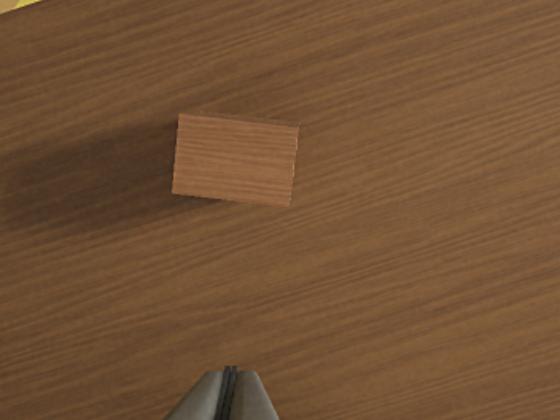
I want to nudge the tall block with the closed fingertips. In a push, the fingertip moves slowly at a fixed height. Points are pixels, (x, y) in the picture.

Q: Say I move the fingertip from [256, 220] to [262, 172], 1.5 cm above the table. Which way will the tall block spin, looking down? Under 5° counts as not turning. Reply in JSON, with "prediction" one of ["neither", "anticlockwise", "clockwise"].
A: {"prediction": "anticlockwise"}
